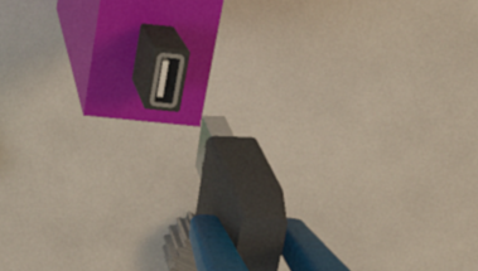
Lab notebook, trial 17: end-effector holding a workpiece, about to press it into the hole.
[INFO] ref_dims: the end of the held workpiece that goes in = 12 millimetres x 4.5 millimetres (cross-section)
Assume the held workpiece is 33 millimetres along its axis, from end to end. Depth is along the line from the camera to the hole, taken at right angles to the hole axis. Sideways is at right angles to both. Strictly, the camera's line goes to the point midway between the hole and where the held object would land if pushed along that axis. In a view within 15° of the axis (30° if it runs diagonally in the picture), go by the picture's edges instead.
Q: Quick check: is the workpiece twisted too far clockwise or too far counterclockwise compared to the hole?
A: counterclockwise
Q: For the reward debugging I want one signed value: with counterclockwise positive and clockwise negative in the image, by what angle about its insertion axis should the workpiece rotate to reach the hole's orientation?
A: -4°
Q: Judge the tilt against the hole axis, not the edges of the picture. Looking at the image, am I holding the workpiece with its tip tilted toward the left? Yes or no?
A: No
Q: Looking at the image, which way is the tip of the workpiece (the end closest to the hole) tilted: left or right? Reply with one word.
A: right
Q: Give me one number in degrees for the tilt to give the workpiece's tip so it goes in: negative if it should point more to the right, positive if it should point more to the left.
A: +4°
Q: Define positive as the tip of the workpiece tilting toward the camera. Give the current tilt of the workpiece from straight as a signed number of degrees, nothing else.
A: 6
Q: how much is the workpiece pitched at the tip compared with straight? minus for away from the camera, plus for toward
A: +6°
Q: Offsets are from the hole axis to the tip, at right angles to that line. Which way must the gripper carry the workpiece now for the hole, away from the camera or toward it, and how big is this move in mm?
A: Away from the camera, 4.1 mm.
